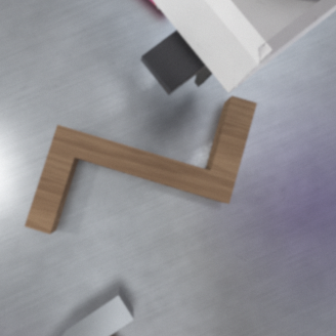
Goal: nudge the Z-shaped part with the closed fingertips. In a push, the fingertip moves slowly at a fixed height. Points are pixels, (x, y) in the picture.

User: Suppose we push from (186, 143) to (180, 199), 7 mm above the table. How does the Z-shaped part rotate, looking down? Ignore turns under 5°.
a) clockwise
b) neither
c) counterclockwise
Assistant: a
